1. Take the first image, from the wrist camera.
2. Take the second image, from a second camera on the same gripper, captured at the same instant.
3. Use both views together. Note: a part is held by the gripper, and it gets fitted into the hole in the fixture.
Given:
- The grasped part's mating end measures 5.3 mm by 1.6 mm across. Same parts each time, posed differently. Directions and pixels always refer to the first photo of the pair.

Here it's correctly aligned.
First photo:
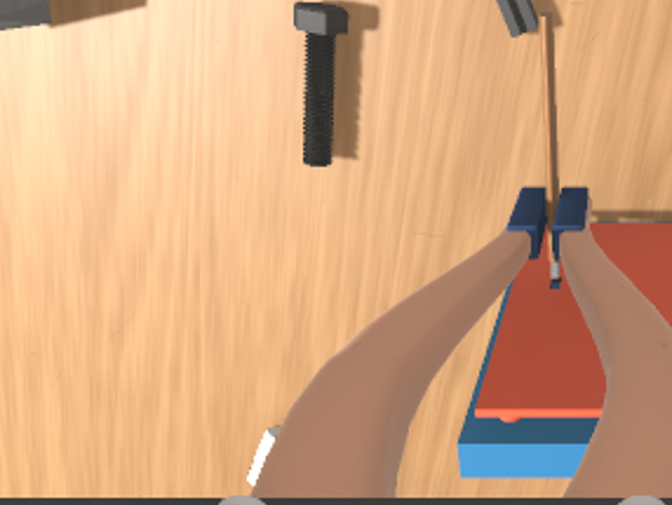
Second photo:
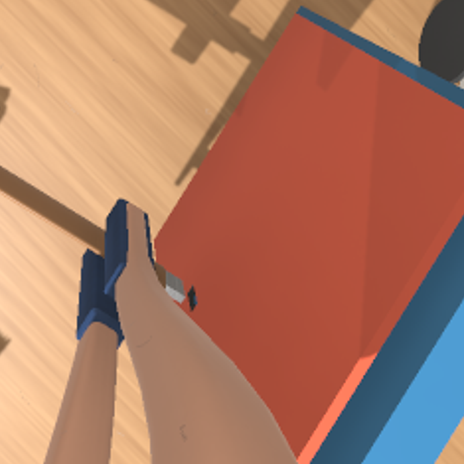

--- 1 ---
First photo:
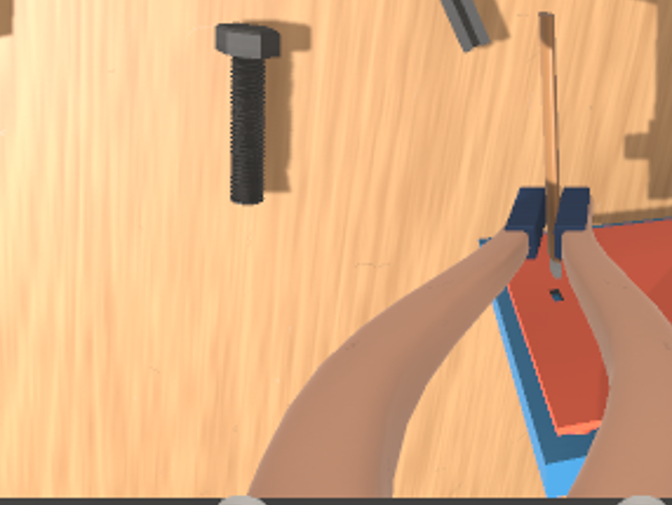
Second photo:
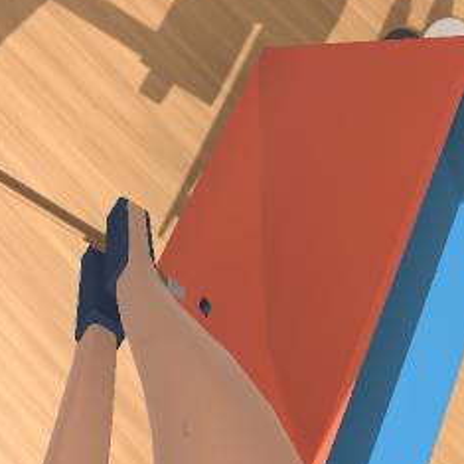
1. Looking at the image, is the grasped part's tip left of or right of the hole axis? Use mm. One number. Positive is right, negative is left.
0

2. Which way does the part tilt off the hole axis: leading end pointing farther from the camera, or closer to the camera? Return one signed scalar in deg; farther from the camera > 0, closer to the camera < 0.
0

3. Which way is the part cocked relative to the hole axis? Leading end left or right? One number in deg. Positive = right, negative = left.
0
